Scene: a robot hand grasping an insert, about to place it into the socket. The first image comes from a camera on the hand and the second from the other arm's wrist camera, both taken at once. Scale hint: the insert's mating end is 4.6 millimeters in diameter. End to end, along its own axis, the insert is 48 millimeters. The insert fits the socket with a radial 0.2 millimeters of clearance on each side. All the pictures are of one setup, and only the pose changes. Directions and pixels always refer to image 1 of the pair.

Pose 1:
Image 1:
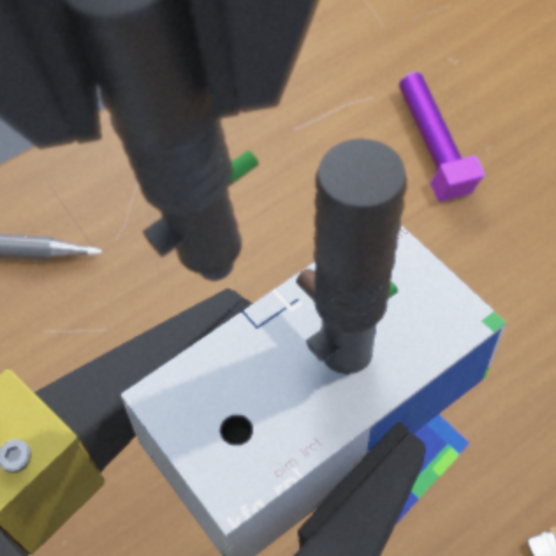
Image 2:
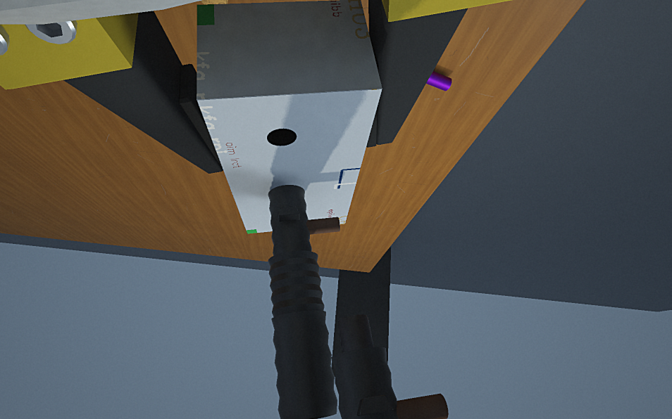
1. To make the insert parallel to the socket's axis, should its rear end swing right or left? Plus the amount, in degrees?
Right, 5°
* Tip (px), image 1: [215, 265]
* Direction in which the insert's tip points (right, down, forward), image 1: [0.17, 0.50, 0.85]

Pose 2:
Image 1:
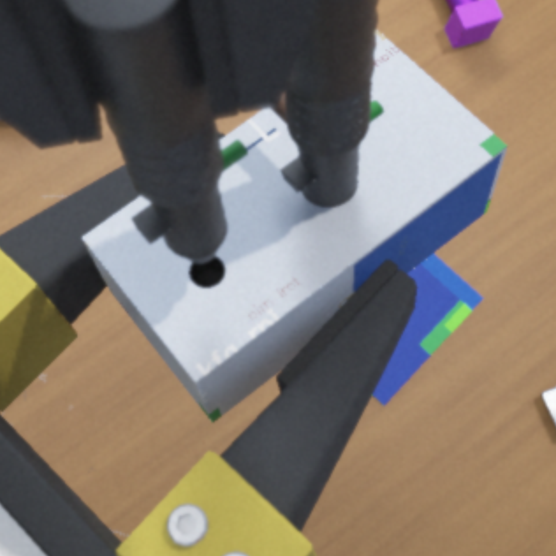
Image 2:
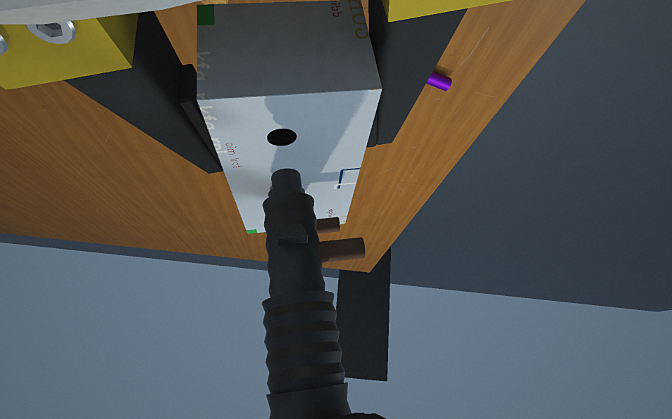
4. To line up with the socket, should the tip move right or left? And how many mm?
0.0 mm
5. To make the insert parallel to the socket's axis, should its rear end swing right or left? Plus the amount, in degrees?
0°
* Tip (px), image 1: [200, 247]
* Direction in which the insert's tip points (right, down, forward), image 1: [0.12, 0.43, 0.89]
